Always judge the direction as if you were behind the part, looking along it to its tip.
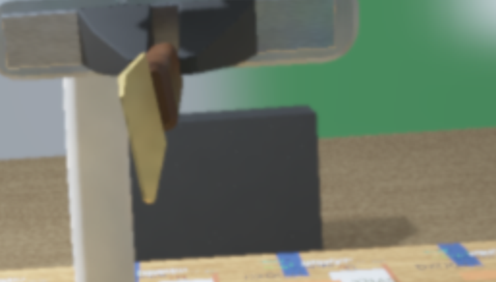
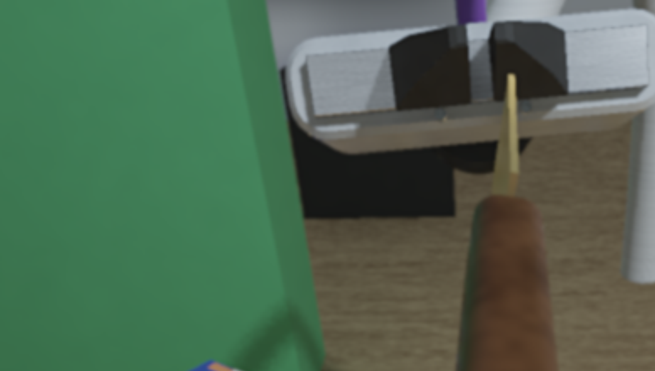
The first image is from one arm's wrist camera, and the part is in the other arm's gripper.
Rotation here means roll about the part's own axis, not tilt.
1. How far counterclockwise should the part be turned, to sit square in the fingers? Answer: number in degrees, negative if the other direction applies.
8.9
